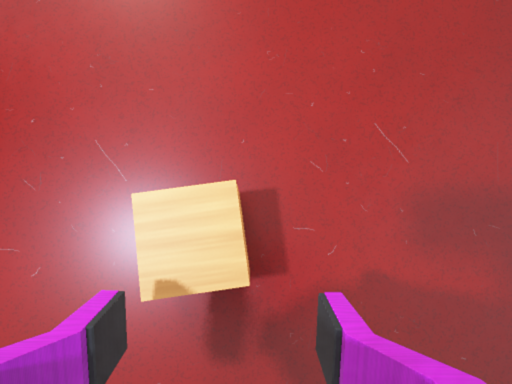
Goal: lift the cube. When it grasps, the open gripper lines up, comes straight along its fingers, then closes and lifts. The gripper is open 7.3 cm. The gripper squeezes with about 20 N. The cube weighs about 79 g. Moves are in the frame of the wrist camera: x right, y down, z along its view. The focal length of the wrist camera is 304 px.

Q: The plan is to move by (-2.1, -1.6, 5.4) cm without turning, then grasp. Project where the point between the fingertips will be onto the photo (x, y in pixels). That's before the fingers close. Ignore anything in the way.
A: (196, 250)

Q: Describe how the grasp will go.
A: It's held firmly, and lifts cleanly.

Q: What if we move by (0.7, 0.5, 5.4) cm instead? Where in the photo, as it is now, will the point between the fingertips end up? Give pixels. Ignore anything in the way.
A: (245, 287)

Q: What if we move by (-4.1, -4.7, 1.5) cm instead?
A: (131, 198)
